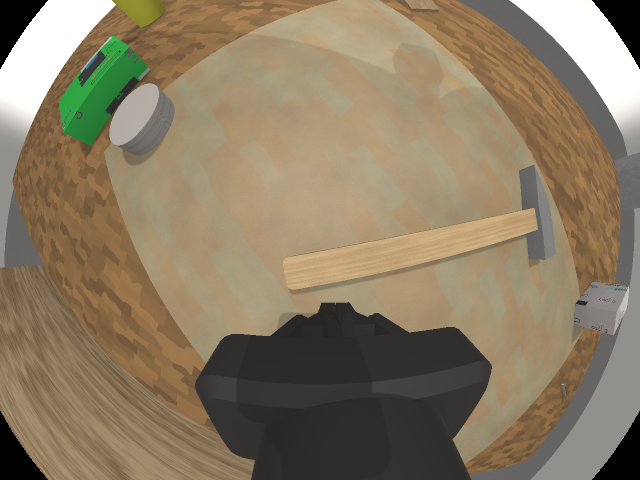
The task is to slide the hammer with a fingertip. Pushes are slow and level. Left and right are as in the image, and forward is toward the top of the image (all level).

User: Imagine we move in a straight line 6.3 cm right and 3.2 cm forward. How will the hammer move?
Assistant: It slides along with almost no turn.

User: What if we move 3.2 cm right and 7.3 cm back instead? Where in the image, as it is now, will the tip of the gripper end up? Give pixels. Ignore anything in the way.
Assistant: (377, 400)

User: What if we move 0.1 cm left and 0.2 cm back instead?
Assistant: (333, 315)
